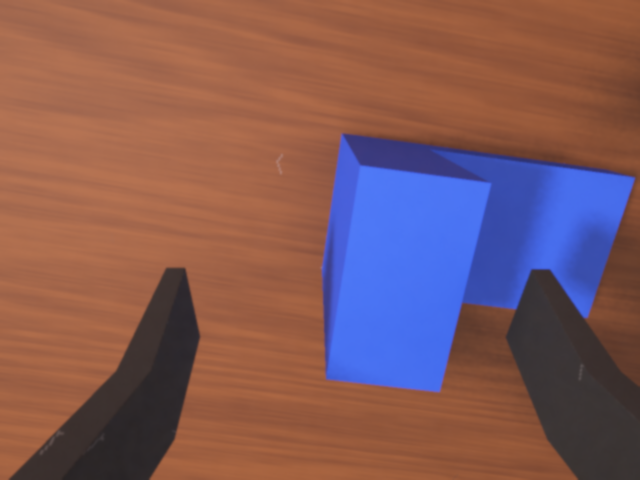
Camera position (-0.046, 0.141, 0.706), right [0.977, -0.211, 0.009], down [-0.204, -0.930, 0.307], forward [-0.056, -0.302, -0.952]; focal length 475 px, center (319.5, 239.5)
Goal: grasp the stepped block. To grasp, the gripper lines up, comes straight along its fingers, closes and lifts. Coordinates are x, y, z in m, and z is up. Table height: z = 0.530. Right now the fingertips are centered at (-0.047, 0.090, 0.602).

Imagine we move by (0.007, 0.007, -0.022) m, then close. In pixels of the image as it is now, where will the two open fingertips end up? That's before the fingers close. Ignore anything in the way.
(230, 242) and (509, 243)

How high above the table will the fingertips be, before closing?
0.050 m

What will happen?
It's held firmly, and lifts cleanly.
